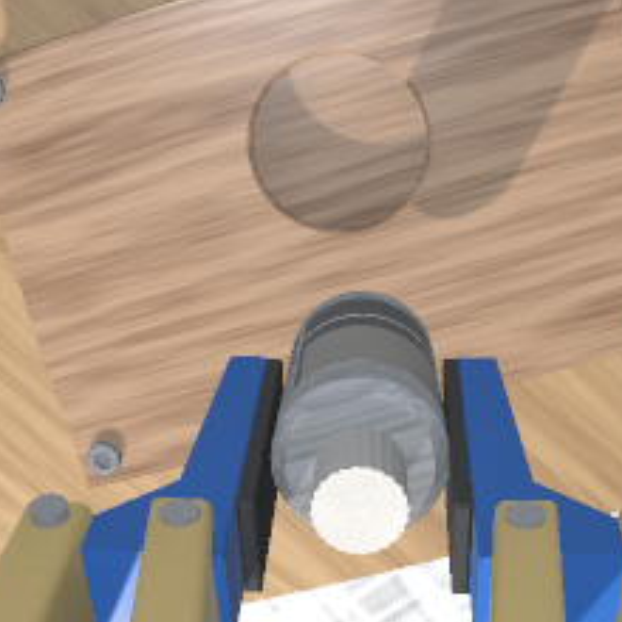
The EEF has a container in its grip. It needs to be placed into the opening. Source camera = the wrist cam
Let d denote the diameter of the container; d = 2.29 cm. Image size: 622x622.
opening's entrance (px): (338, 142)
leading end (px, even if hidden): (362, 354)
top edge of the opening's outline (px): (338, 53)
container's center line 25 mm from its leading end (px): (361, 411)
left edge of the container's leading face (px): (305, 355)
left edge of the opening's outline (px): (250, 142)
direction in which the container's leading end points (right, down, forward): [-0.02, -0.25, 0.97]
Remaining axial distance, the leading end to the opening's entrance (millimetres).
Hard to tell from nearly end-on: probably 12 to 31 mm. A side view would settle it.
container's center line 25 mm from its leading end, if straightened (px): (357, 400)
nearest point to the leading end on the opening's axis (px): (332, 148)
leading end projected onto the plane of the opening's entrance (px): (365, 329)
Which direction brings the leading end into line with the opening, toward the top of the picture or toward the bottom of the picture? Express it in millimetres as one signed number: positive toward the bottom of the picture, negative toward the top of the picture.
-34
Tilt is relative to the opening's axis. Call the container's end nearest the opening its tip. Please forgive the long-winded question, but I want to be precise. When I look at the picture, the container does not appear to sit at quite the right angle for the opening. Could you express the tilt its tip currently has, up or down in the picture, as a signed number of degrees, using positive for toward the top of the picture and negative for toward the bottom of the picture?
+4°
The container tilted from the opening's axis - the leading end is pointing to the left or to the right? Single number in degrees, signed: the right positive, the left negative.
-1
